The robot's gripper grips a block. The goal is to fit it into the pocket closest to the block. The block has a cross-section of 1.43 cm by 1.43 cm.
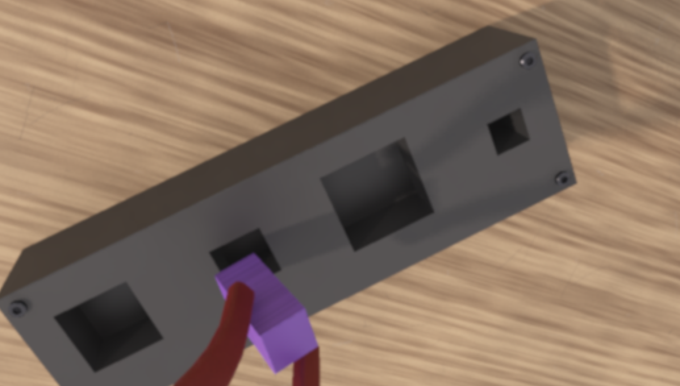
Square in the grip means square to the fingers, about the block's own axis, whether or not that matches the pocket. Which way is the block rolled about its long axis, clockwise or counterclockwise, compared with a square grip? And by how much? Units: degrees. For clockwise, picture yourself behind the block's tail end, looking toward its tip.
clockwise, 24.7°
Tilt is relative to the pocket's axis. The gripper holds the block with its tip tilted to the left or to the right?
The tip is tilted to the left.
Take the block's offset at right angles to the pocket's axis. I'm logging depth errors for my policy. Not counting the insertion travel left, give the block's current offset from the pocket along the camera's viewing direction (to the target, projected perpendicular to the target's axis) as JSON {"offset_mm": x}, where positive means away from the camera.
{"offset_mm": 0.8}
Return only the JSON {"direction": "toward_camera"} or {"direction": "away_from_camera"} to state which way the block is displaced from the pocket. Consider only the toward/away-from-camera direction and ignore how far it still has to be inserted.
{"direction": "away_from_camera"}
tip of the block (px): (241, 280)
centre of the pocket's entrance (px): (245, 261)
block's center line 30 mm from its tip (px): (280, 329)
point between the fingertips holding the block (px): (275, 315)
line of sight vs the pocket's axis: 30.7°
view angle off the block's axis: 36.1°
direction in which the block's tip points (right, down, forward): [-0.47, -0.23, 0.85]
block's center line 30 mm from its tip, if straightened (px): (249, 339)
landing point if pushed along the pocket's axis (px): (238, 264)
